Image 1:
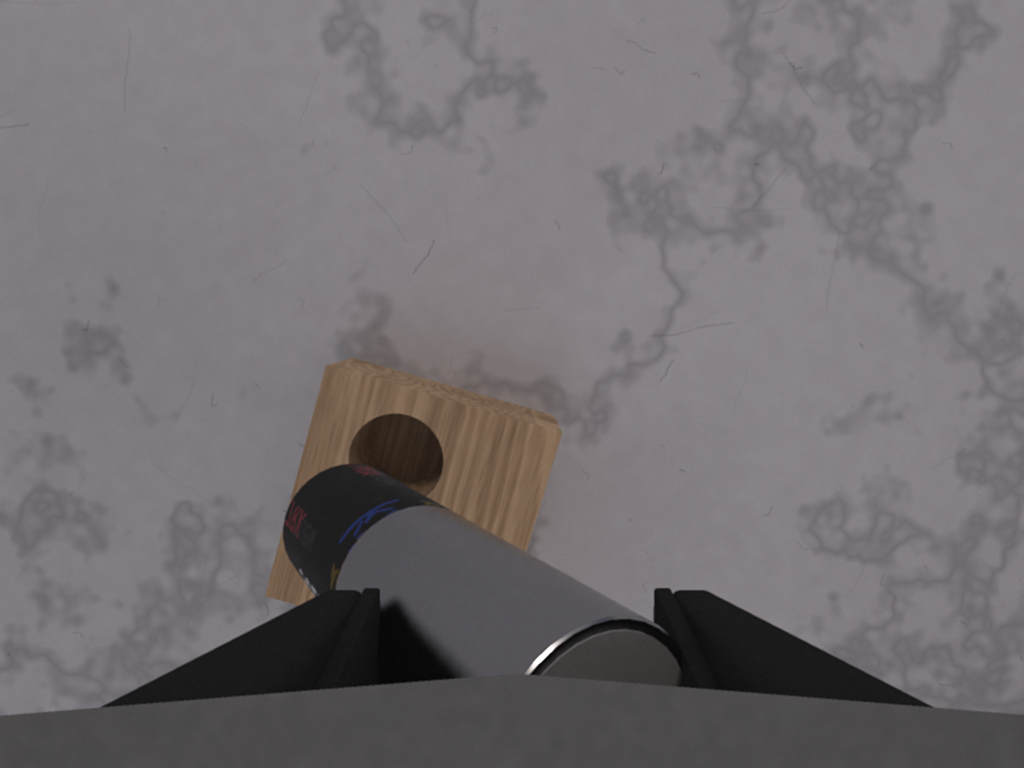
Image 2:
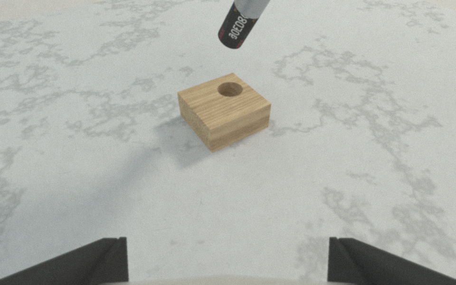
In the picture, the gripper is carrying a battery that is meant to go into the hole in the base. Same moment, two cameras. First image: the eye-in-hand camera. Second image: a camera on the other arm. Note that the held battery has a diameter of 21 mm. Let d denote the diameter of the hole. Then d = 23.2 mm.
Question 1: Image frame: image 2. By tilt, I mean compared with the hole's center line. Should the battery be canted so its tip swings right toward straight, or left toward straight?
Right

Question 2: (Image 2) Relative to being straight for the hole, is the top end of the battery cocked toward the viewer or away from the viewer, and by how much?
Toward the viewer, 20°

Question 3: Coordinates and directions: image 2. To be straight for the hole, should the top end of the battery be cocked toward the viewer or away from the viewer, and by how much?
Away from the viewer, 20°
